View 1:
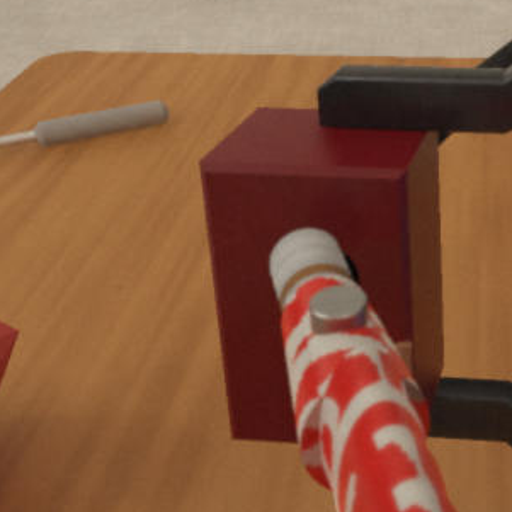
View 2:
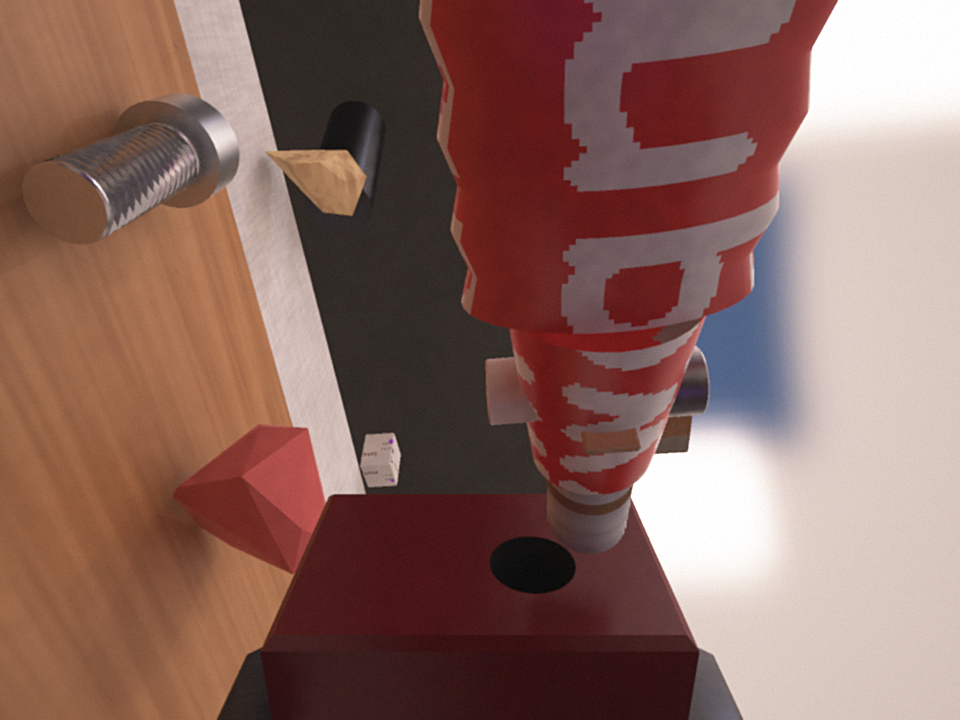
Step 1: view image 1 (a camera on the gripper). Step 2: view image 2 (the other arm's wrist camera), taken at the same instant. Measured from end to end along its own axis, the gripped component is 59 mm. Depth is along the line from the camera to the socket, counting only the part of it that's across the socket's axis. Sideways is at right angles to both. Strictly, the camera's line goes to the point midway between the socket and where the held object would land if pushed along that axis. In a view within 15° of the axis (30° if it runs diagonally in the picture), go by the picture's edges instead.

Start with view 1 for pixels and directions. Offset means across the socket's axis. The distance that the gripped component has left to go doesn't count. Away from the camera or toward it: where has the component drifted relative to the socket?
Toward it
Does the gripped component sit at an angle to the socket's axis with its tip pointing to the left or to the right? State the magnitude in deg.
25° left
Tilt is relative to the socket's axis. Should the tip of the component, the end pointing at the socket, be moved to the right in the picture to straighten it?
Yes
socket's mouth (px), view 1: (322, 277)
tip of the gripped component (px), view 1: (305, 258)
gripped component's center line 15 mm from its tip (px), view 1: (341, 364)
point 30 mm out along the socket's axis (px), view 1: (185, 507)
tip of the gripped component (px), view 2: (586, 518)
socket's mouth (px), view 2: (532, 563)
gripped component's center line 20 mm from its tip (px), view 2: (601, 330)
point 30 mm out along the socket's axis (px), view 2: (547, 165)
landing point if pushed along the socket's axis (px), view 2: (582, 562)
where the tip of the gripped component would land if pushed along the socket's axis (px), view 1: (319, 236)
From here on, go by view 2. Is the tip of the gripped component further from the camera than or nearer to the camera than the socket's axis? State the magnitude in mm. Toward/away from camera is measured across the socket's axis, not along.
0.7 mm further
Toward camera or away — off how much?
0.7 mm away from the camera.
